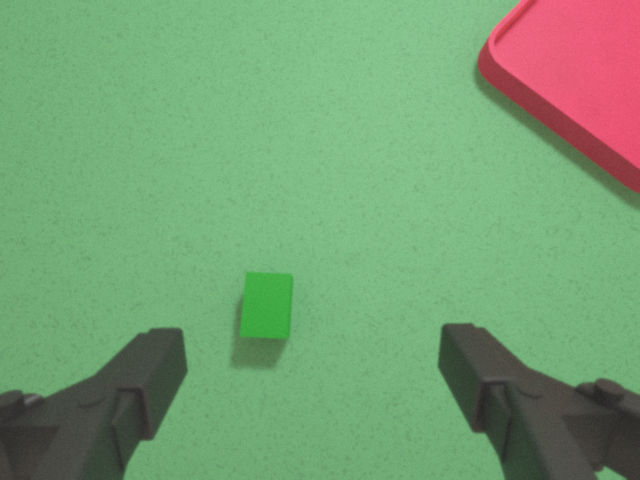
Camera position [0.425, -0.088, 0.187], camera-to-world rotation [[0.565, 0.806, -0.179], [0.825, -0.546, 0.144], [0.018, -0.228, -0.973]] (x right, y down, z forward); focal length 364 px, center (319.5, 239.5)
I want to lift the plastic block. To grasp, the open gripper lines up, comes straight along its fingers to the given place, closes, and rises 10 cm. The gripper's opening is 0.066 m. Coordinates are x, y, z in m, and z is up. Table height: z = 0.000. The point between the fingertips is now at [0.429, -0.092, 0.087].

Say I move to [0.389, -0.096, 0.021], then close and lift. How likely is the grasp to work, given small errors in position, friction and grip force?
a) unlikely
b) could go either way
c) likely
b

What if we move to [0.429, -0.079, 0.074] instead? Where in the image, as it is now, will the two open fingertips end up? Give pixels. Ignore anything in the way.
[238, 322] and [456, 319]

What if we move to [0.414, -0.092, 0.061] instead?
[190, 306] and [384, 303]

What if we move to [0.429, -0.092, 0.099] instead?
[167, 354] and [453, 349]

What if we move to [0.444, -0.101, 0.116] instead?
[123, 466] and [504, 457]

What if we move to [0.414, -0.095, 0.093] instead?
[137, 305] and [398, 301]

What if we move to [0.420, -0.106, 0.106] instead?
[72, 359] and [386, 353]

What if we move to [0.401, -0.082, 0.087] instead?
[164, 241] and [401, 238]
